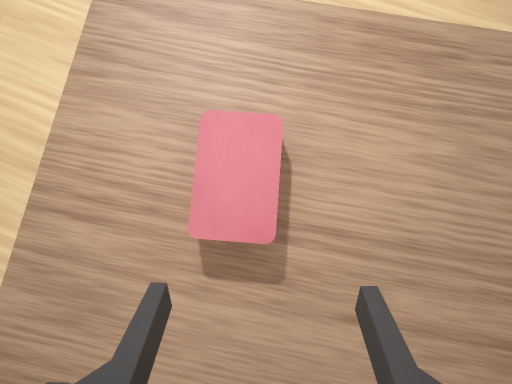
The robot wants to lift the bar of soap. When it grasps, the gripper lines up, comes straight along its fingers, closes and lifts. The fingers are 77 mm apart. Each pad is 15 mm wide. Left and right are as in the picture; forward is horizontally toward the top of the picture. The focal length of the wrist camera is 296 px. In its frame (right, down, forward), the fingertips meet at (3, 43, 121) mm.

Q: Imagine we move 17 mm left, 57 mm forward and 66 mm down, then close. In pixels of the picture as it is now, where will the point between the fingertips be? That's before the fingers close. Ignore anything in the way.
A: (237, 187)

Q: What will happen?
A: It's held firmly, and lifts cleanly.

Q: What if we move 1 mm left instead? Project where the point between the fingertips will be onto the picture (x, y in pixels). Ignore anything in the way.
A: (260, 296)

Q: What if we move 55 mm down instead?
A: (262, 279)

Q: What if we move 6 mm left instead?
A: (248, 296)

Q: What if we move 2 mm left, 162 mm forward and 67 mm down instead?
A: (259, 45)
